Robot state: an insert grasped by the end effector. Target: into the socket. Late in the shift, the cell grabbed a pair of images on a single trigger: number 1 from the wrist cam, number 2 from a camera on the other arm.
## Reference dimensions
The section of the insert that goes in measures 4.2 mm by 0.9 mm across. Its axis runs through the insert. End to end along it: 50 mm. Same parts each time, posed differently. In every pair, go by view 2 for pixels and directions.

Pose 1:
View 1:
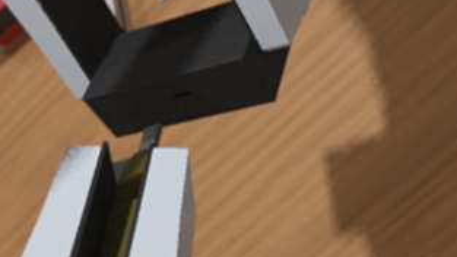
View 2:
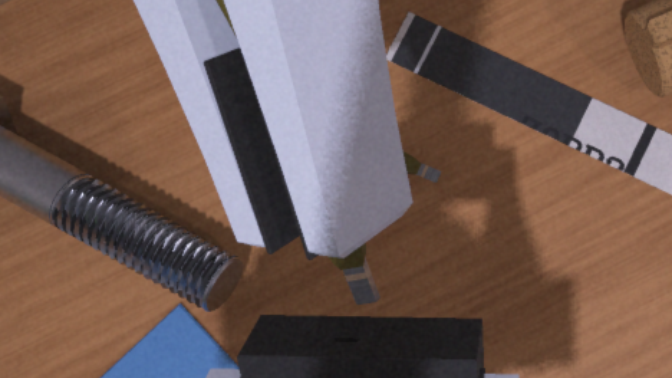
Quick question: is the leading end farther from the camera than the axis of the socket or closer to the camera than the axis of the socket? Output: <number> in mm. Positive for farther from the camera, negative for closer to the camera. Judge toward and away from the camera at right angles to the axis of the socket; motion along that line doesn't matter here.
-1.2
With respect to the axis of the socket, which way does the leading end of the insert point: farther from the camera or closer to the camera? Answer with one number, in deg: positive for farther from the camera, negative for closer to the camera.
1
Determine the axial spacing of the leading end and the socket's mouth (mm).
7.4

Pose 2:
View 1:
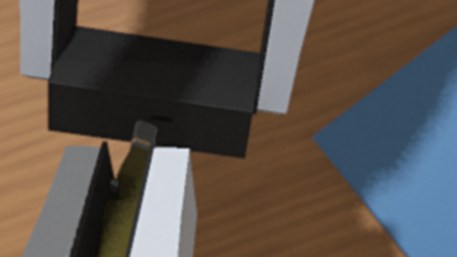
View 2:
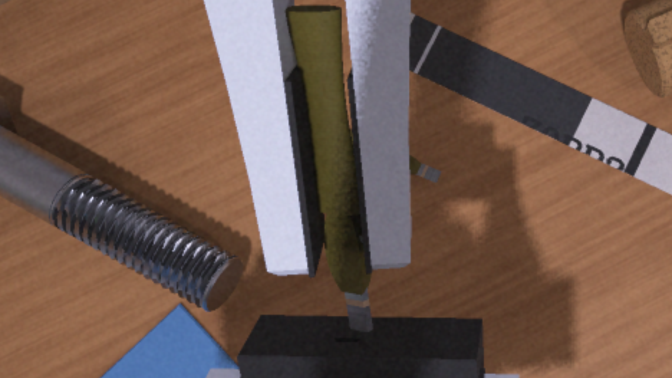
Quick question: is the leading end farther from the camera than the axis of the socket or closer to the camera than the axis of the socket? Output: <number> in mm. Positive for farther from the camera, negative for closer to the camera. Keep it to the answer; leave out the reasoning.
-0.6
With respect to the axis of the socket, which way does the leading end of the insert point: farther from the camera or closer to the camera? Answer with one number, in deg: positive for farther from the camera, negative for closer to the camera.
-3
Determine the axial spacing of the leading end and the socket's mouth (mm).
2.1

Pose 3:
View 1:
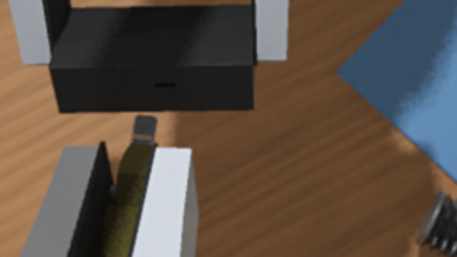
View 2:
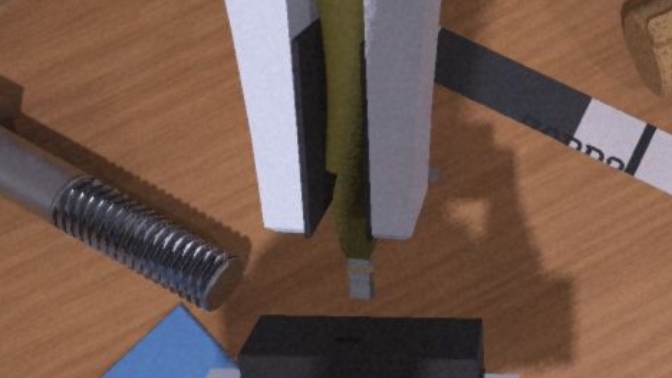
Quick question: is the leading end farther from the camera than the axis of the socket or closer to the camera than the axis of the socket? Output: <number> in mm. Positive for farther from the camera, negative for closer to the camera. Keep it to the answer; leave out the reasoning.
0.1
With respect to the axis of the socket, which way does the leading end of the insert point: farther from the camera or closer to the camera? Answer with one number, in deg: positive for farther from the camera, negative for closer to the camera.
-4
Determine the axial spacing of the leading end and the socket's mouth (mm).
7.6

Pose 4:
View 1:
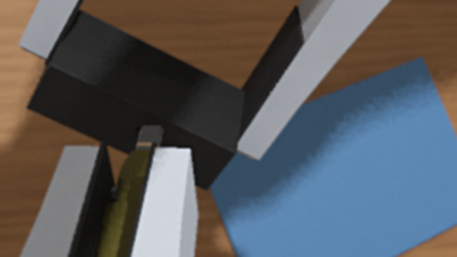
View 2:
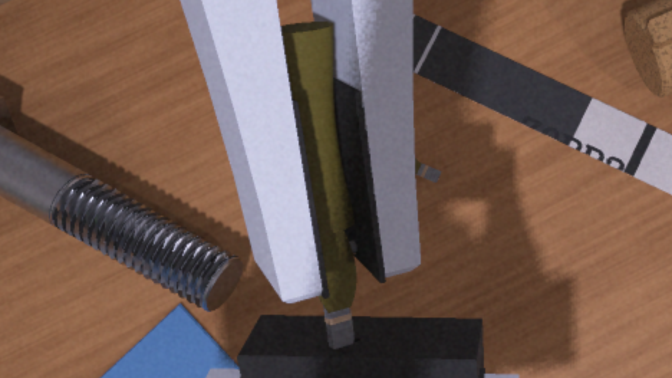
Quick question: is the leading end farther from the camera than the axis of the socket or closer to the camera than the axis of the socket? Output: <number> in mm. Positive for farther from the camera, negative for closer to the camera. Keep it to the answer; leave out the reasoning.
-2.0
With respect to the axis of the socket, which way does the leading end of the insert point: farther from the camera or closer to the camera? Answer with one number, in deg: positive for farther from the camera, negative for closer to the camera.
0
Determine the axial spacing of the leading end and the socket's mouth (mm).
0.5
